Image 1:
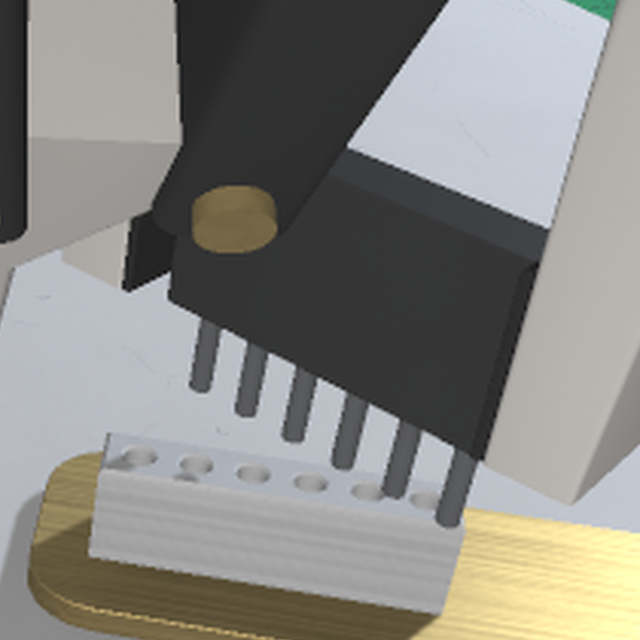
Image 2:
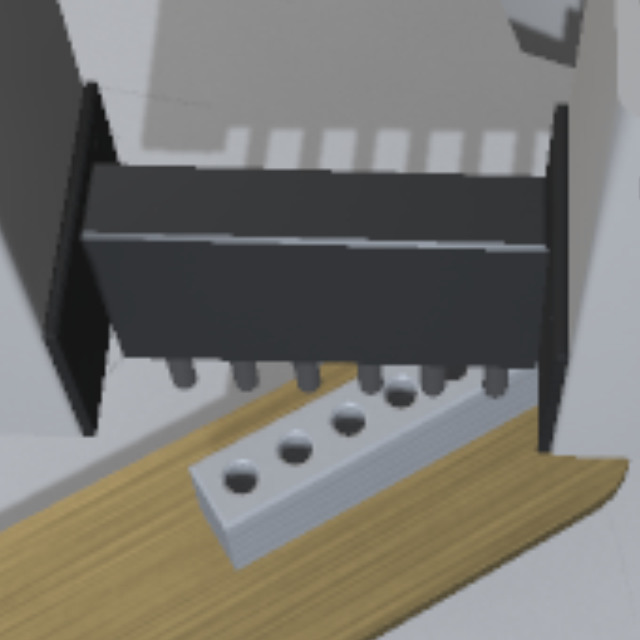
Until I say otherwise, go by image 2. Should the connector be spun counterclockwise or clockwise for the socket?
Counterclockwise
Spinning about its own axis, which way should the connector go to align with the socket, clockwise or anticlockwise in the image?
It should go anticlockwise.
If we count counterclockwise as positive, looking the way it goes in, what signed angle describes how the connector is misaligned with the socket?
-33°
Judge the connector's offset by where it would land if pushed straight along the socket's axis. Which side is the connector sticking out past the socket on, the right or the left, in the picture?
left
